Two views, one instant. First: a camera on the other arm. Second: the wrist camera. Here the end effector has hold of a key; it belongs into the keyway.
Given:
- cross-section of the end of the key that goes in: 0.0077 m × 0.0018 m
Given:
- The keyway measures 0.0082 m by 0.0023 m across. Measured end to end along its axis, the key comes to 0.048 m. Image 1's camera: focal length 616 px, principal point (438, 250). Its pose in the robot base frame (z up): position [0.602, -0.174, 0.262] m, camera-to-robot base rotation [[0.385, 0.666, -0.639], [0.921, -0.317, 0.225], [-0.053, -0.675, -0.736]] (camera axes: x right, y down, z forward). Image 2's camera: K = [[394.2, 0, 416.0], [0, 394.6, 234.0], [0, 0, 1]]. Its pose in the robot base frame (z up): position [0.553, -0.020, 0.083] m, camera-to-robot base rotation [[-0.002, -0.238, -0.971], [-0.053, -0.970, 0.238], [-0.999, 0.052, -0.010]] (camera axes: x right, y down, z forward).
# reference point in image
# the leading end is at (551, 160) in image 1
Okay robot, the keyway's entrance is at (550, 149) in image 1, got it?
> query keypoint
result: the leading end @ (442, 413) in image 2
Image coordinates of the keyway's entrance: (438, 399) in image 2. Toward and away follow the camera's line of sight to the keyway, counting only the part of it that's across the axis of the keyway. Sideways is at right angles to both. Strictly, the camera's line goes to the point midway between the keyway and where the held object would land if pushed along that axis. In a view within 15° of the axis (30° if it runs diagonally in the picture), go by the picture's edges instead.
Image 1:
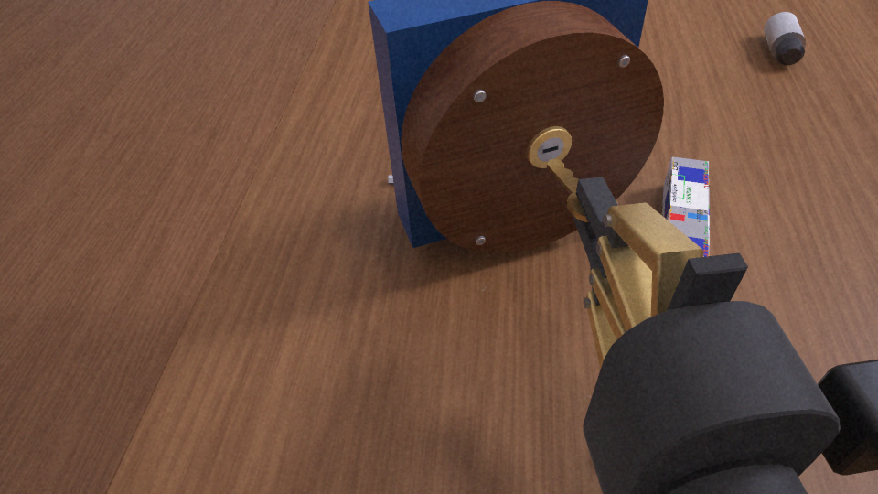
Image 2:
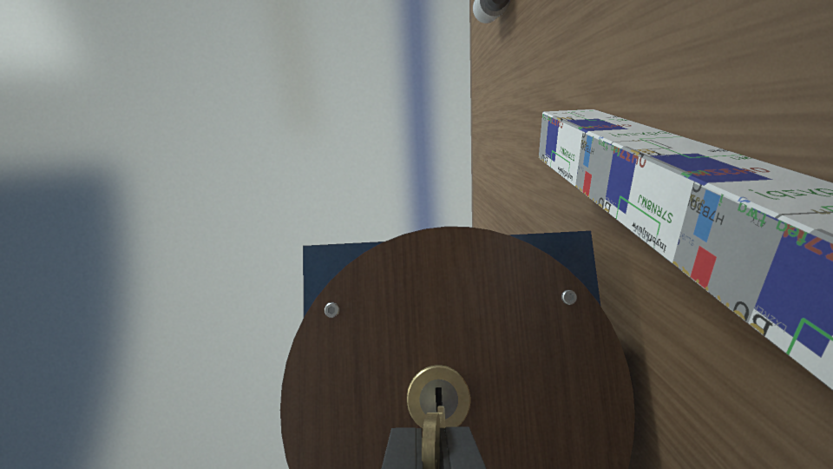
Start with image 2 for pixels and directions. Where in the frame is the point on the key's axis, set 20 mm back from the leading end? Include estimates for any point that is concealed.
(437, 433)
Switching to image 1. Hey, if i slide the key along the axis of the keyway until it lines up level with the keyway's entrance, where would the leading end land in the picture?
(544, 151)
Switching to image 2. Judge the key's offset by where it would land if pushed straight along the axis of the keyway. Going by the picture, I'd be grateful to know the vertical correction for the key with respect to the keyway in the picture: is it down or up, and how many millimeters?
Up, 2.8 mm
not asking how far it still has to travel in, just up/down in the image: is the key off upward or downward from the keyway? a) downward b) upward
a
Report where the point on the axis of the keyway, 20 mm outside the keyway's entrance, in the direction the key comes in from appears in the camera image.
(442, 415)
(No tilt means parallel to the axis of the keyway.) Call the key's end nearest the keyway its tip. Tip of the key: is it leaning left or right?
Right.
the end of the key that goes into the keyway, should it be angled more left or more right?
left
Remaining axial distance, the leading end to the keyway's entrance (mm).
7.1 mm
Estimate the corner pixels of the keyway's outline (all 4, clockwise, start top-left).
(434, 387), (441, 387), (442, 411), (436, 412)
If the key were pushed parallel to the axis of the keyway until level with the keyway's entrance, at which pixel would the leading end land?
(440, 408)
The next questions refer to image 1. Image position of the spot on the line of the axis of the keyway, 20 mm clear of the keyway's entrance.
(569, 175)
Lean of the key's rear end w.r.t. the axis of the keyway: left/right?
right
